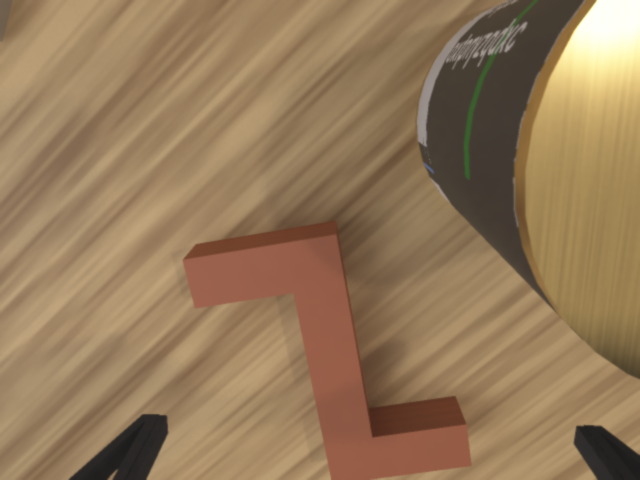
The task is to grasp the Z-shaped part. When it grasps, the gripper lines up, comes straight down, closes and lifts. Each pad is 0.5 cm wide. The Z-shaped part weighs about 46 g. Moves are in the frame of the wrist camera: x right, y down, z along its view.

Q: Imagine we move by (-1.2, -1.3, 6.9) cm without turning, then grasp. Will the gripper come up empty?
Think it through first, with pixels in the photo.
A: Open fingertips: (186, 322) and (450, 328)
Their height above the table: 0.8 cm
Way in: clear.
The fingers overlap it by 1.1 cm from their tips.
Width at the pads: 1.7 cm
Once gripped, the pads press on it about 10° from head-on.
Weight: about 46 g
Center of mass: (334, 355), 1.1 cm horizontally from the middle of where it's gripped
The pads can hold that.
Answer: No
